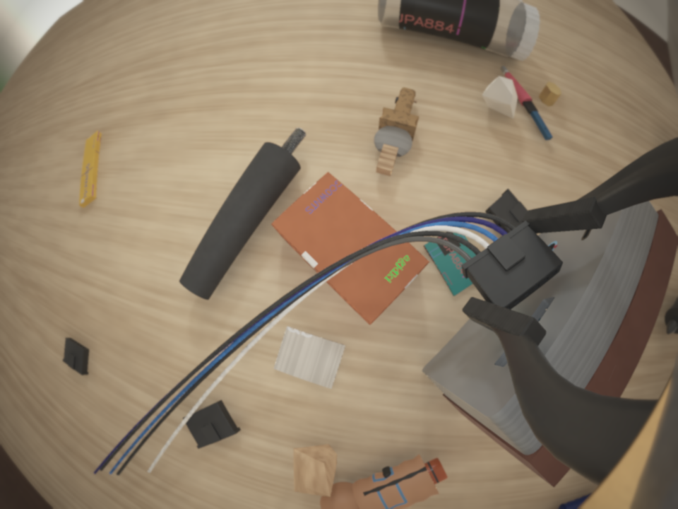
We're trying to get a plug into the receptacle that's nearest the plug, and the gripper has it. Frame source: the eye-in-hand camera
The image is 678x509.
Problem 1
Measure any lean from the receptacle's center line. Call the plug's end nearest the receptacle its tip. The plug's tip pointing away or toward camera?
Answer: toward
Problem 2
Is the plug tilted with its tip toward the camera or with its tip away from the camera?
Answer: It's tilted 32.7° with its tip toward the camera.
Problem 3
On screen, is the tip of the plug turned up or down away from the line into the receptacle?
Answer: down
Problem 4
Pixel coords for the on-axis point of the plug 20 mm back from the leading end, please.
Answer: [496, 248]
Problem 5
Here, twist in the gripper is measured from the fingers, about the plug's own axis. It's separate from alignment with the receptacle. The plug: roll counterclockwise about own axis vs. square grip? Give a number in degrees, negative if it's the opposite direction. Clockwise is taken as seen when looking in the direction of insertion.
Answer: 7.9
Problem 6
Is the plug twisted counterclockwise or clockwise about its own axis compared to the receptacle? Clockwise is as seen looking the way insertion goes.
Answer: clockwise
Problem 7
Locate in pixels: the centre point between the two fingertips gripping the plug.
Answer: [504, 263]
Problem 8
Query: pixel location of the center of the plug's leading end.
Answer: [532, 290]
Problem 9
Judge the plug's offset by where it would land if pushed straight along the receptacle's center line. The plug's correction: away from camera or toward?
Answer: Toward the camera.
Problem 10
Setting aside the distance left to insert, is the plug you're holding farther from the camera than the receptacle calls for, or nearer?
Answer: Farther
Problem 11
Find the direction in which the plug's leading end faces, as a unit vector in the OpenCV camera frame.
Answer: [0.32, 0.68, -0.66]
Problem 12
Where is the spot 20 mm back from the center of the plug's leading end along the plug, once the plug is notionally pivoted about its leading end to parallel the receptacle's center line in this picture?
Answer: [491, 246]
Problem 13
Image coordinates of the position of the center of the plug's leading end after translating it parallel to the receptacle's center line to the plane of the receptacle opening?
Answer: [545, 306]
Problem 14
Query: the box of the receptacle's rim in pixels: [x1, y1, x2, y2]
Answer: [493, 296, 555, 367]
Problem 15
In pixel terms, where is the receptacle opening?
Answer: [526, 330]
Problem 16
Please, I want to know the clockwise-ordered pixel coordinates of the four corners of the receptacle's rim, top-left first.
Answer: [543, 298], [555, 296], [503, 367], [493, 364]
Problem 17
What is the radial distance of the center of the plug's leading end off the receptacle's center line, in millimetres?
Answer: 10.4 mm
